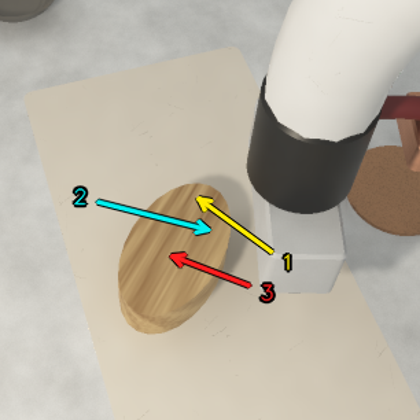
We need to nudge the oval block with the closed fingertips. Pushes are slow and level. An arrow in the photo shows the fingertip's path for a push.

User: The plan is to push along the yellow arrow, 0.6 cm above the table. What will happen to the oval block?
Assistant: It slides, and turns counterclockwise by about 30° (seen from above).
